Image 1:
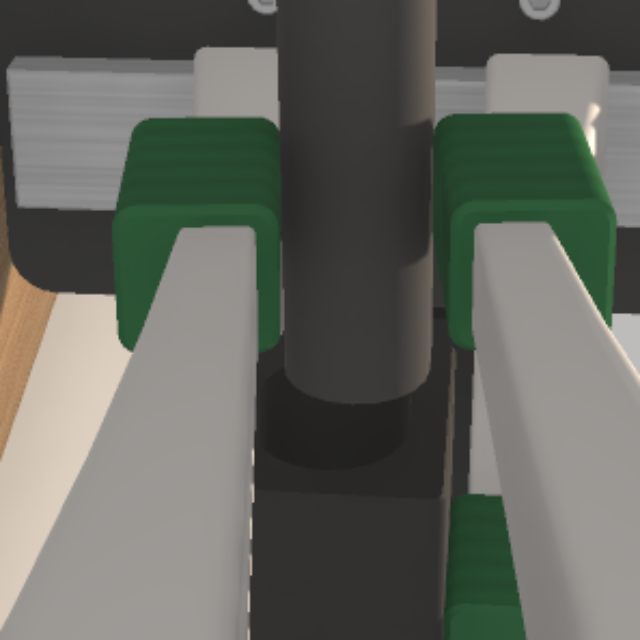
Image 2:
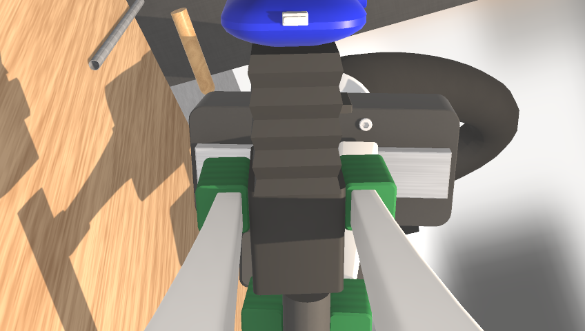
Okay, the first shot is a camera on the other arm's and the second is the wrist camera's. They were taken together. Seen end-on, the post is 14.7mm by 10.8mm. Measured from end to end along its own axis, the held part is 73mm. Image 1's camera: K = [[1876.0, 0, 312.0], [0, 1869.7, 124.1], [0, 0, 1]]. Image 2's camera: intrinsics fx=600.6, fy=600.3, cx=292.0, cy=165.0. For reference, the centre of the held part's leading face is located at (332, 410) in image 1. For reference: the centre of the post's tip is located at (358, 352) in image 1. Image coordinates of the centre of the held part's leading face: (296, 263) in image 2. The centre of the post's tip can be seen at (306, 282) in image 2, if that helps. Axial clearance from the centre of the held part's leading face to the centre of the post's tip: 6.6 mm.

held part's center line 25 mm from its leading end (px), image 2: (294, 159)
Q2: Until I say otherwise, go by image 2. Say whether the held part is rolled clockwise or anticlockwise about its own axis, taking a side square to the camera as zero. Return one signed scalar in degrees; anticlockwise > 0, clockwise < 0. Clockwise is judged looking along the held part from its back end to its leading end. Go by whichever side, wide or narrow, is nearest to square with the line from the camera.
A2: 2
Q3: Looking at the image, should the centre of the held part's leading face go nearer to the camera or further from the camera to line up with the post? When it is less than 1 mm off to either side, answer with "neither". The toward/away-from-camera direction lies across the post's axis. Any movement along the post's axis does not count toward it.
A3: further
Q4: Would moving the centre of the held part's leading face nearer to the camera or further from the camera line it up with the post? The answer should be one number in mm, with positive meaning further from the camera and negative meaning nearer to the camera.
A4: 2.3
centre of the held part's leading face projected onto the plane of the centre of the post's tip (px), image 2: (296, 288)
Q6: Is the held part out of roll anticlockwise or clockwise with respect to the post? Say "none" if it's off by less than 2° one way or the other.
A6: none
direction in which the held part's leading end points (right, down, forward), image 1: [-0.01, -0.91, -0.42]
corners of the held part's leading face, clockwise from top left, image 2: (255, 238), (333, 235), (344, 293), (253, 296)
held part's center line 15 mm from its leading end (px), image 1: (333, 566)
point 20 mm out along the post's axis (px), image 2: (306, 203)
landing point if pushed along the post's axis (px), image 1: (332, 336)
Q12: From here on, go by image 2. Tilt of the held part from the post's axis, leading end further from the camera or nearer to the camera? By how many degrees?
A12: further, 1°
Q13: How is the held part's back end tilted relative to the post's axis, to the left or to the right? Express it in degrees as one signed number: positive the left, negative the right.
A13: 1
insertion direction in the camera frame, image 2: [0.01, 0.92, 0.40]
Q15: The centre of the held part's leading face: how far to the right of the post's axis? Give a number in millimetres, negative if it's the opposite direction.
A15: -2.1
